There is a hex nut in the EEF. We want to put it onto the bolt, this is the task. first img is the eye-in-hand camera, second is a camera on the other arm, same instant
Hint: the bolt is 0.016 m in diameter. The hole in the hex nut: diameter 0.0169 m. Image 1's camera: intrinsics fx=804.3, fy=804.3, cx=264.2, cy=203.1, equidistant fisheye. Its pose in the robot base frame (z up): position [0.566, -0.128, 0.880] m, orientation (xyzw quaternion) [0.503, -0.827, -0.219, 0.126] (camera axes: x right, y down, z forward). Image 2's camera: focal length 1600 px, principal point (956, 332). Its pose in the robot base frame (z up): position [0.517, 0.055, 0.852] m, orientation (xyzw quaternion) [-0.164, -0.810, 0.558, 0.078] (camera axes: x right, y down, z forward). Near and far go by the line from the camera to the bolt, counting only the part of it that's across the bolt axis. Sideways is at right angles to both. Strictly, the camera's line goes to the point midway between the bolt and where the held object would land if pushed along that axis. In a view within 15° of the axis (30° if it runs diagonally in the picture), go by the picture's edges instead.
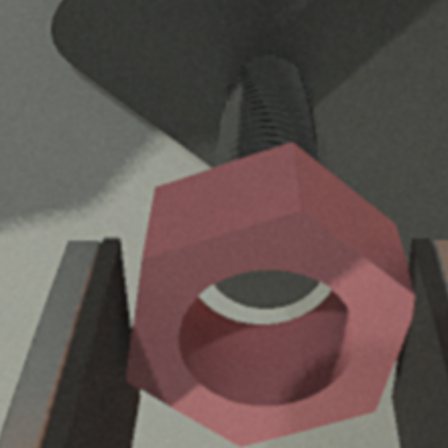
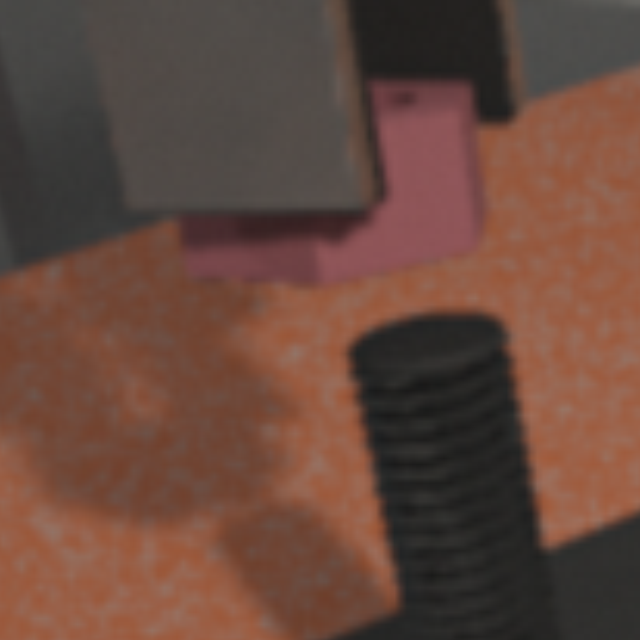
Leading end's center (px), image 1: (263, 262)
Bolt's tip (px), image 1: (265, 261)
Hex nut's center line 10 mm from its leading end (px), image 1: (266, 319)
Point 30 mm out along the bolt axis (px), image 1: (261, 438)
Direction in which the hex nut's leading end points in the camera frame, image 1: [-0.03, -0.50, 0.87]
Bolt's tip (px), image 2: (426, 335)
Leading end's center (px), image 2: (347, 244)
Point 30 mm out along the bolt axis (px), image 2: (368, 35)
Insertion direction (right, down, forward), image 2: [0.06, 0.93, 0.37]
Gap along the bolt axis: 9.7 mm
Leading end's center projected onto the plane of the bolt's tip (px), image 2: (366, 336)
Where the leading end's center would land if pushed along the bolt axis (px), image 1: (264, 217)
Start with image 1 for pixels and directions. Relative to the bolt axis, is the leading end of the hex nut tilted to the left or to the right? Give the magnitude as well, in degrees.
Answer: 2.3° left
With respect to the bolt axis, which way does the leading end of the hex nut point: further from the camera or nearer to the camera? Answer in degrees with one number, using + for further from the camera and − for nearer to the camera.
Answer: -0.5
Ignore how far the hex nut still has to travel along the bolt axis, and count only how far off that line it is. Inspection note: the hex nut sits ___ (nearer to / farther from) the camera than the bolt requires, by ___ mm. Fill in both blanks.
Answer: Nearer to, 6.3 mm
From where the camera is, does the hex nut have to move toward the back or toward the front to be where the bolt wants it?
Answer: back
